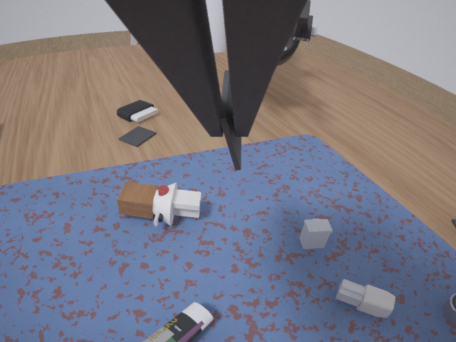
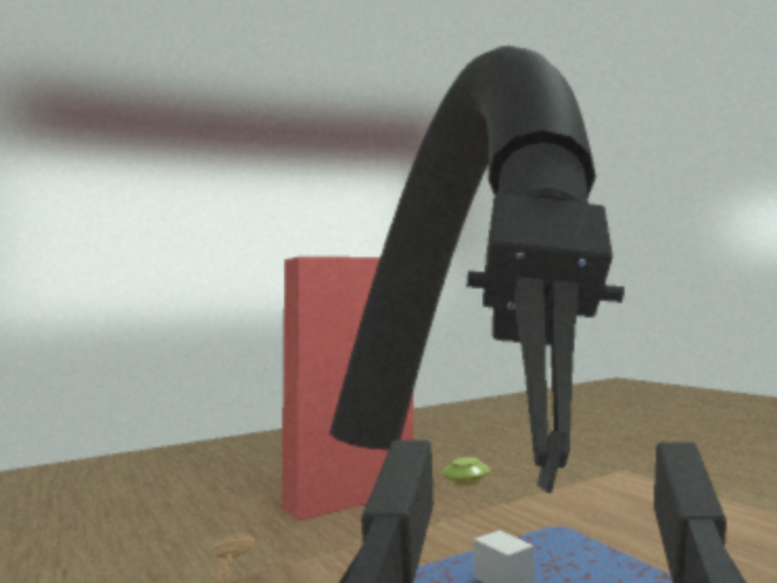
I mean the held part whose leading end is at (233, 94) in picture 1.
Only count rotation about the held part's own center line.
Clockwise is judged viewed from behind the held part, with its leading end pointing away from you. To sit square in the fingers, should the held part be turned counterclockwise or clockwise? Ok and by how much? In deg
Clockwise, 11°
